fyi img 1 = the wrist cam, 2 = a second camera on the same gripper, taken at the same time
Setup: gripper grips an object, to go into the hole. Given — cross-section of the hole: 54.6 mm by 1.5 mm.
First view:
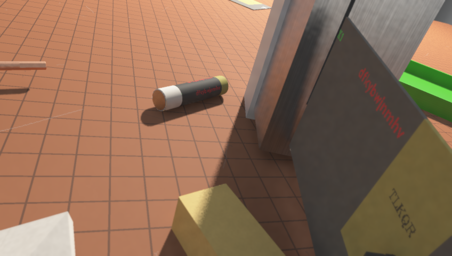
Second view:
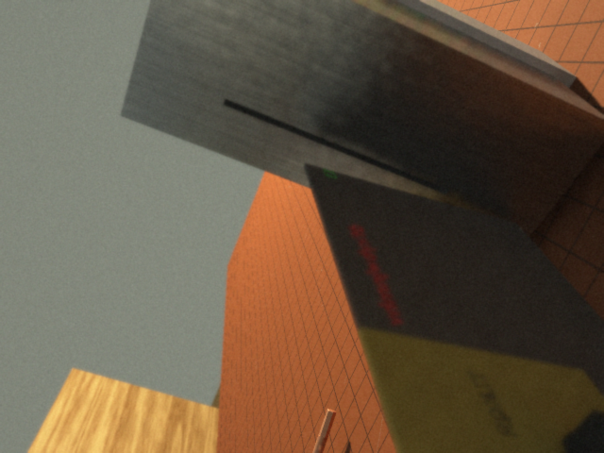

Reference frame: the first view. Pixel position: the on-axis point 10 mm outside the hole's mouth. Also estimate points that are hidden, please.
(346, 44)
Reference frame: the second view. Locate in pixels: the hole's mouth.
(341, 149)
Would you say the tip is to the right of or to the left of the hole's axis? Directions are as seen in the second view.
right
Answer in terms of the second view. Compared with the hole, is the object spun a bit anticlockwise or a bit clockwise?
anticlockwise
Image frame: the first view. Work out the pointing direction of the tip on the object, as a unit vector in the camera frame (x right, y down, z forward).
[-0.02, -0.65, 0.76]
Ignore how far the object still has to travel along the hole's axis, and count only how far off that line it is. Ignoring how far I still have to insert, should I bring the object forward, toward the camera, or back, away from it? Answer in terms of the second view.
I should bring it forward.
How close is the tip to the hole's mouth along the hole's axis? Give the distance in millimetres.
4.9 mm
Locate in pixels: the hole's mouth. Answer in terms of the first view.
(337, 35)
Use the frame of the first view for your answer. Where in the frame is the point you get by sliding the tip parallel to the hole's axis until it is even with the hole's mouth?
(311, 84)
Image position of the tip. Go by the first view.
(314, 90)
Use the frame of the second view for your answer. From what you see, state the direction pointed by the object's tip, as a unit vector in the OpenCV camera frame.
[-0.14, -0.53, 0.84]
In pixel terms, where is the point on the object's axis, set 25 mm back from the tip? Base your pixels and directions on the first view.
(333, 136)
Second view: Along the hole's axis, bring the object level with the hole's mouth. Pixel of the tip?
(413, 186)
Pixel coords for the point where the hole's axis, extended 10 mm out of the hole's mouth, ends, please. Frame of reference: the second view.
(344, 169)
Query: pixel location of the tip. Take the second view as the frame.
(416, 196)
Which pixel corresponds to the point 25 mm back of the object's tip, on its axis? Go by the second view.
(459, 261)
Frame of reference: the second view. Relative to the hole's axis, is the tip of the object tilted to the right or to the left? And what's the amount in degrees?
8 degrees left
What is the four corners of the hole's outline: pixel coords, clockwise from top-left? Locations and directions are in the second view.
(229, 100), (446, 188), (443, 193), (226, 106)
